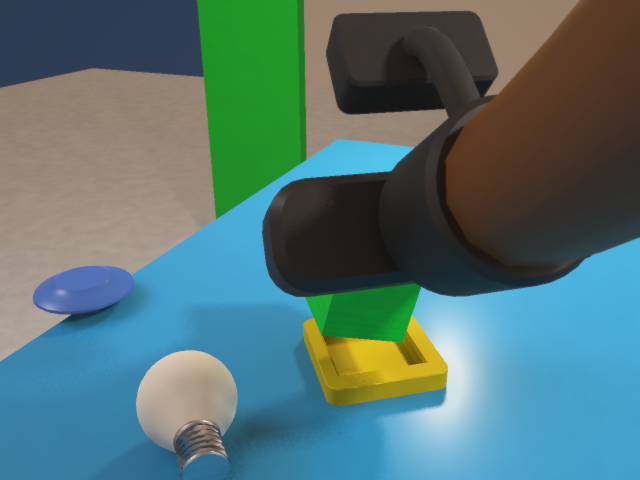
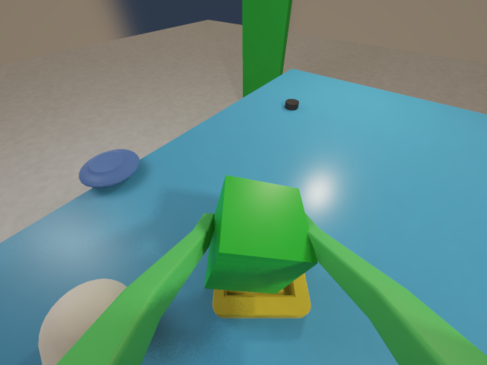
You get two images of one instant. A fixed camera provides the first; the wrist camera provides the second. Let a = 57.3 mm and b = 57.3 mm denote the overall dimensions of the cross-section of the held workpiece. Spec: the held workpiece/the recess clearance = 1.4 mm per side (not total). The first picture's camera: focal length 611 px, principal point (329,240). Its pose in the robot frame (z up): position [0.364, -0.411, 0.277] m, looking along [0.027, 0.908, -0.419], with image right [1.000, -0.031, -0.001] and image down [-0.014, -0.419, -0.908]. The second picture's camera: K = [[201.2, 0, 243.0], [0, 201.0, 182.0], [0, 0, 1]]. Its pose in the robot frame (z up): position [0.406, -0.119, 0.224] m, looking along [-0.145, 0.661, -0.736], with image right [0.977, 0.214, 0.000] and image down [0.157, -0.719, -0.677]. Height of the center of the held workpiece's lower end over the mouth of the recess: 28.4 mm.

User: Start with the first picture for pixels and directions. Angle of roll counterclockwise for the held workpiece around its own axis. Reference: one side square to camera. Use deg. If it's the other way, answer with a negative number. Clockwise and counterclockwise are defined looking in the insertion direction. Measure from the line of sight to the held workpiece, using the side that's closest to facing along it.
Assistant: +24
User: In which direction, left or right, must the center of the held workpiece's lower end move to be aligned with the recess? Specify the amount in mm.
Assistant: Right, 14 mm
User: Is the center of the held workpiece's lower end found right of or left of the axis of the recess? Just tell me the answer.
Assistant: Left
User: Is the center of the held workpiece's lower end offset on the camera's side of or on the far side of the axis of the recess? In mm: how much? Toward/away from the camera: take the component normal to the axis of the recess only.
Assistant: Camera's side, 10 mm
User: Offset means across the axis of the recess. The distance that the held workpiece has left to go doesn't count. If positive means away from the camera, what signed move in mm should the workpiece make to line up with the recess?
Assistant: +10 mm
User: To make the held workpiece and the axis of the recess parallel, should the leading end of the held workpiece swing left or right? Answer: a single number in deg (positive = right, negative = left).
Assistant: +14
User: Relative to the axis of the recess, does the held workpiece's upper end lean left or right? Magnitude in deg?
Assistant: Right, 14 deg
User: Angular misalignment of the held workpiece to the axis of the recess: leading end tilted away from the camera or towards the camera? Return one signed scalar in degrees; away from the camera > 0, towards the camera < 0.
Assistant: -5
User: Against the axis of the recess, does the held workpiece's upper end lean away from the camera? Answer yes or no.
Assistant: Yes
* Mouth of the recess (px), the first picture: (369,343)
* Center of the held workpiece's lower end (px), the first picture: (350,316)
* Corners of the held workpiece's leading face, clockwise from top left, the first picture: (302,292), (375,300), (402,342), (321,335)
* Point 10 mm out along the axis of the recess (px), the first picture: (369,331)
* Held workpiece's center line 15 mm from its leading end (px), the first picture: (356,297)
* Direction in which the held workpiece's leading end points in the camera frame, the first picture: [-0.25, 0.91, 0.34]
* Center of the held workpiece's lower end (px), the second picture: (241,255)
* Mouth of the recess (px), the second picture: (257,261)
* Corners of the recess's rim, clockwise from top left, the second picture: (229,233), (283,233), (293,294), (225,294)
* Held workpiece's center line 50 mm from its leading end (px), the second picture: (259,226)
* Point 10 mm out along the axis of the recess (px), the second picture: (258,257)
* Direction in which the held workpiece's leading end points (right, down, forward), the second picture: [-0.26, 0.66, 0.71]
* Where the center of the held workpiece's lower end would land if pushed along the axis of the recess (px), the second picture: (241,267)
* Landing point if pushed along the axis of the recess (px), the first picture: (350,350)
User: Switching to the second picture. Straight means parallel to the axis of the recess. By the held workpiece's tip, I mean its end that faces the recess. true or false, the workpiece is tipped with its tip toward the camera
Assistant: true
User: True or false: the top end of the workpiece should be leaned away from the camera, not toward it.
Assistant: False
